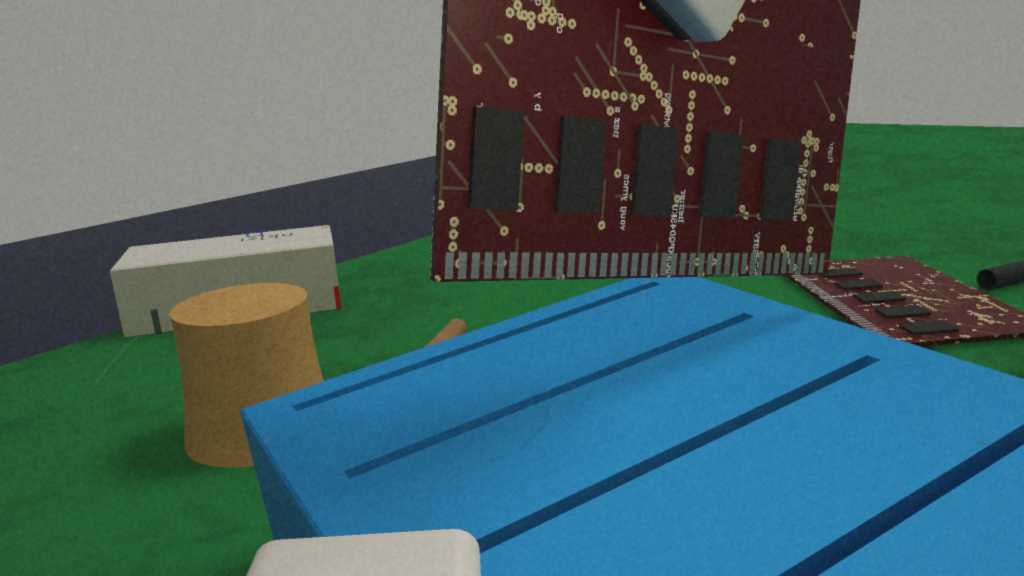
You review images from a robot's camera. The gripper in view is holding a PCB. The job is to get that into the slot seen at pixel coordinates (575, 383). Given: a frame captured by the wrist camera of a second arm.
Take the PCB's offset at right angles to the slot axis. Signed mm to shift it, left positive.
15 mm
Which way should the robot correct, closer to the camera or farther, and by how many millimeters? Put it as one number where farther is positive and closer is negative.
-2 mm
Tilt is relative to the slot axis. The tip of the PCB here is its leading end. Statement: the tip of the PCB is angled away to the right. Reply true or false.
false
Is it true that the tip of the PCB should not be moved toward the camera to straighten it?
Yes
